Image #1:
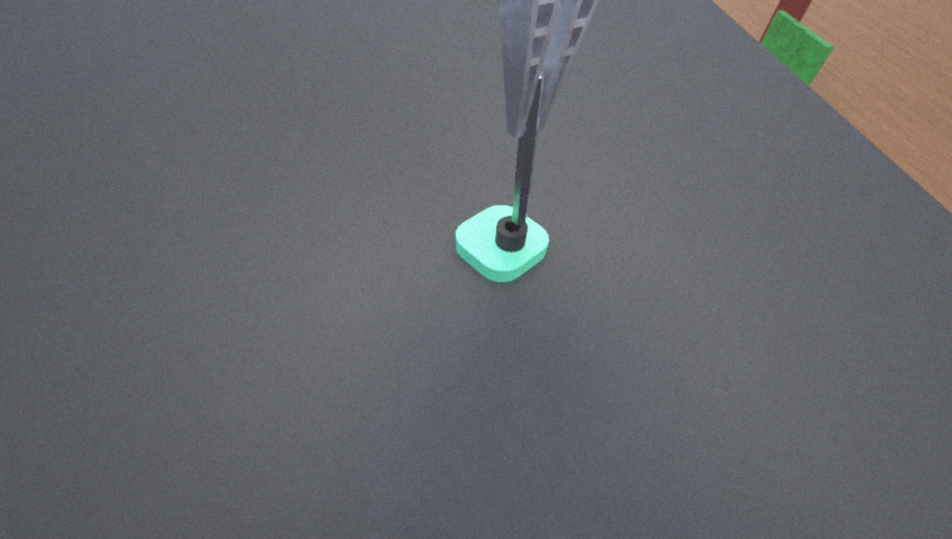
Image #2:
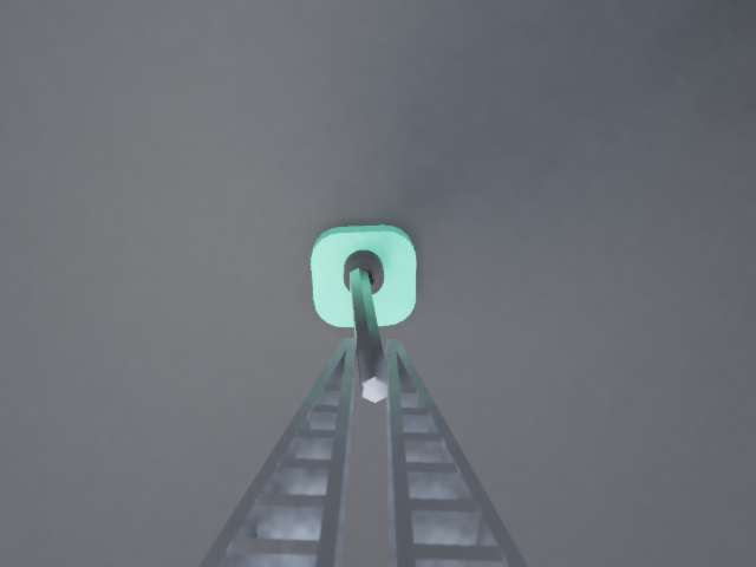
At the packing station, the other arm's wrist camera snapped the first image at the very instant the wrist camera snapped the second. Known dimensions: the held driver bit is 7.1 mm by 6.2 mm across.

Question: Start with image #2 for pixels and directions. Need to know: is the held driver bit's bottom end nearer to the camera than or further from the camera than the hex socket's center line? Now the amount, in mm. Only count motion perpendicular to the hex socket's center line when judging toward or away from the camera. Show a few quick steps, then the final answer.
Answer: Image #2: tip at (358,277), hex socket at (363,278)
Image #1: tip at (519,220), hex socket at (512,226)
Let g be the gap along the axis, d the offset away from image #2's camera, and s the offset to the right in image #2
s ≈ -1.8 mm
In image #2 it looks -0.4 mm out along the axis: 0.37 g + 0.93 d + 0.01 s = -0.4
In image #1 it looks 2.9 mm out along the axis: 0.73 g + 0.42 d - 0.53 s = 2.9
Solving: g = 3.8 mm, d = -1.9 mm
Answer: nearer, 1.9 mm

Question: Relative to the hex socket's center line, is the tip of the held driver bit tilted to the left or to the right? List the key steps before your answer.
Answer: Tip at (358,277)
50 mm back along its center line: (369,353)
If it were straight, that would be at (360,351)
The difference has a component of 9.5 px to the right
At about 4.0 px/mm, that's 9.5 / 4.0 = 2.4 mm
Its tail end leans asin(2.4 / 50) = 3° that way, so its tip points to the left
Answer: left

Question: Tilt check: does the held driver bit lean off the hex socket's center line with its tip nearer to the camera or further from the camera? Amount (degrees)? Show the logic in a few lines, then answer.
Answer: Tip at (358,277)
50 mm back along its center line: (369,353)
If it were straight, that would be at (360,351)
The difference has a component of 2.9 px further from the camera
At about 3.48 px/mm, that's 2.9 / 3.48 = 0.8 mm
Its tail end leans asin(0.8 / 50) = 1° that way, so its tip points nearer to the camera
Answer: nearer, 1 deg

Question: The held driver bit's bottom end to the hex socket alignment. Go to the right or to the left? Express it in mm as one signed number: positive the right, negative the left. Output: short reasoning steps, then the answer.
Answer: Tip at (358,277), hex socket at (363,278)
Gap along the axis ≈ 3.7 mm
Pushed straight in, it lands at (358,273)
Its miss has a component of 5.3 px to the left
Scale that way ≈ 2.88 px/mm
Offset = 5.3 / 2.88 = 1.8 mm
Answer: 1.8

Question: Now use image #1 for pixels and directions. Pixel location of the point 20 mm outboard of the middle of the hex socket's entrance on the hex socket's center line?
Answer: (517,191)

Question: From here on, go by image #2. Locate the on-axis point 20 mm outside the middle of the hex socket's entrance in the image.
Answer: (365,302)

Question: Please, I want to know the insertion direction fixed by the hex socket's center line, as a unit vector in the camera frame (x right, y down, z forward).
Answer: [-0.02, -0.39, 0.92]

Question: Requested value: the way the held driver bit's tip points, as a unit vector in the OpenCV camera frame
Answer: [-0.07, -0.41, 0.91]

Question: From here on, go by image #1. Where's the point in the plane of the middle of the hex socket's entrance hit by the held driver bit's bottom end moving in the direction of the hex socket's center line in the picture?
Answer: (518,226)
